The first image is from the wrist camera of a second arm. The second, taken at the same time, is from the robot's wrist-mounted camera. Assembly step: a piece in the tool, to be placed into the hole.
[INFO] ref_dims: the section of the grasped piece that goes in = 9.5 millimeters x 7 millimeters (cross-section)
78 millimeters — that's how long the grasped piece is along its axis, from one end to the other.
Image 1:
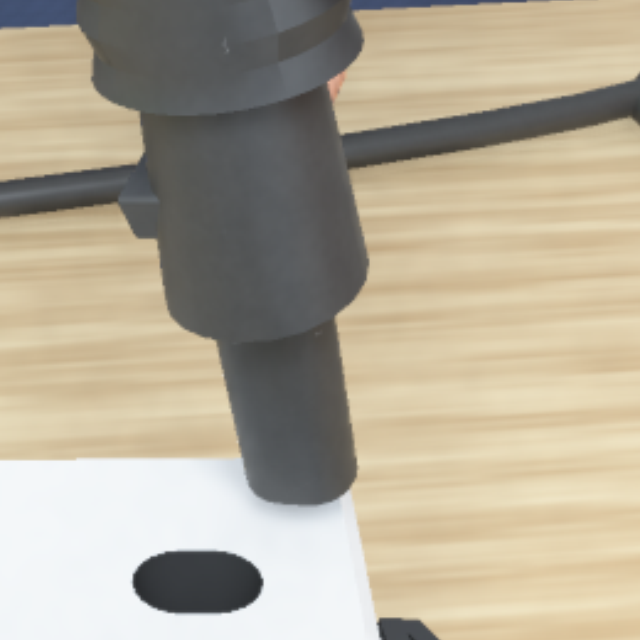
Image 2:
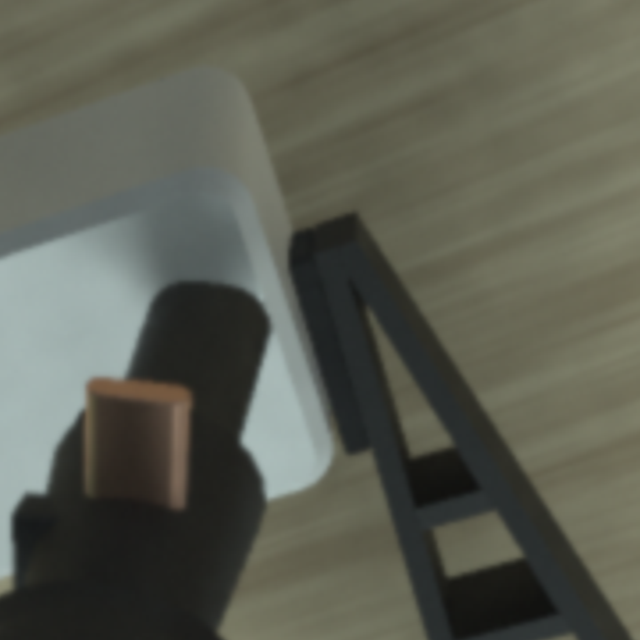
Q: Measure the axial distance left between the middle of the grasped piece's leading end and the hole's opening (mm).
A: 3.7
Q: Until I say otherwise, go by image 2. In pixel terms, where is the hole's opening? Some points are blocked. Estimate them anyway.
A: (137, 433)
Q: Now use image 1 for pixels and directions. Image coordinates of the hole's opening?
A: (197, 581)
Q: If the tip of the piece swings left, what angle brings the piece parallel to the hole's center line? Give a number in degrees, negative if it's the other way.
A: 12
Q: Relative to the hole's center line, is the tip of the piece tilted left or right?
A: right
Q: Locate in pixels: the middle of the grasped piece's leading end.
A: (302, 477)
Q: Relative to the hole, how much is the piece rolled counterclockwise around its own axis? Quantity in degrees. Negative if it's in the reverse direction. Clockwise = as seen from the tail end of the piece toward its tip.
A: -21
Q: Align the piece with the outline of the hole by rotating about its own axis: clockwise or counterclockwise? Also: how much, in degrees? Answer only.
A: 21° counterclockwise
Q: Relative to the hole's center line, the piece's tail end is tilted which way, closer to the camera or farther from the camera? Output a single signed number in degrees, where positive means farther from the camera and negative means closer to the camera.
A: -7
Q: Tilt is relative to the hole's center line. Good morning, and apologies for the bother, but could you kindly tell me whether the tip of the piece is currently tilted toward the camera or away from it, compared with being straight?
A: Away
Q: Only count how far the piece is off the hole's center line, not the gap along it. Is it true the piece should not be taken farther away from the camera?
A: Yes
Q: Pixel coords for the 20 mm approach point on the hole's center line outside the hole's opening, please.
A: (205, 367)
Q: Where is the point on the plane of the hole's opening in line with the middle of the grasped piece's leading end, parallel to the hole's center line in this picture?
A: (299, 513)
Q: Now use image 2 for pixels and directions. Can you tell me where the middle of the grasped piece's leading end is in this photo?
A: (210, 319)
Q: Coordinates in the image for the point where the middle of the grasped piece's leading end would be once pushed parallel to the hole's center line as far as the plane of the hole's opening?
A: (210, 297)
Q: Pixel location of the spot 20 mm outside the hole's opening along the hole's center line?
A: (129, 567)
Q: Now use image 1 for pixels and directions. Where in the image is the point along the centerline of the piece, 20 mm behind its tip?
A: (265, 279)
